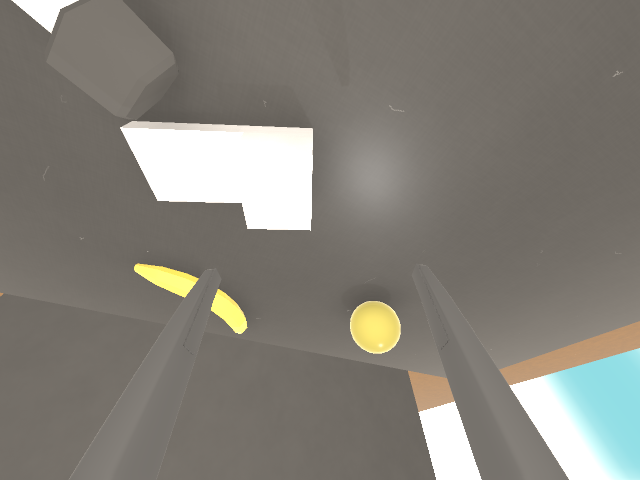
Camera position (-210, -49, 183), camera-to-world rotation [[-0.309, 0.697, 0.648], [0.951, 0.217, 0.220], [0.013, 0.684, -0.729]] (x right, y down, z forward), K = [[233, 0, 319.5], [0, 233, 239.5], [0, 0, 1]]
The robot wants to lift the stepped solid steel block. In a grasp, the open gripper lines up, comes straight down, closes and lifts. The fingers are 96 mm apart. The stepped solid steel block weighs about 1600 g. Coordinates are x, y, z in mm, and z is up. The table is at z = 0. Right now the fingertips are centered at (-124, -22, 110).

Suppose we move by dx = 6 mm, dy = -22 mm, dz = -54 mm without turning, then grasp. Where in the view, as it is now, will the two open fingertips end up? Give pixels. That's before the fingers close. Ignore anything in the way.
(207, 208) and (354, 205)

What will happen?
The fingers miss it, and close on air.

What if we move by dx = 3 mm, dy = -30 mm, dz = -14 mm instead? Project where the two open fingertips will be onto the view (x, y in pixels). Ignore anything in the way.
(165, 244) and (352, 240)

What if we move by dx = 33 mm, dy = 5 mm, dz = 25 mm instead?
(213, 353) and (400, 349)
